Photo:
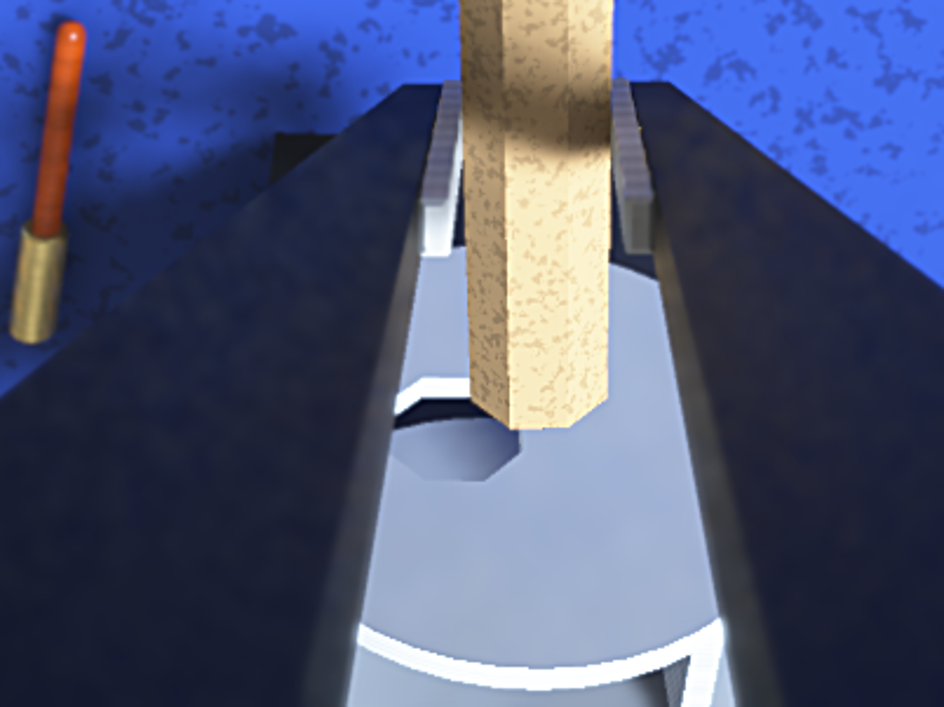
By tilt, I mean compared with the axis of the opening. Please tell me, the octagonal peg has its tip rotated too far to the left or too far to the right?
Too far to the right.

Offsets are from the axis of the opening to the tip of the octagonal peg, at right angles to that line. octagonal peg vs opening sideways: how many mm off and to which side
8.2 mm, right

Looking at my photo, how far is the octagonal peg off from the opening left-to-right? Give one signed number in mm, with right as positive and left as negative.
+8.2 mm

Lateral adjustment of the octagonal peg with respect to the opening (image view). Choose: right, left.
Left

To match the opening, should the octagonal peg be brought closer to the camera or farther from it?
Farther

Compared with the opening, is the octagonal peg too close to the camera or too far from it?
Too close
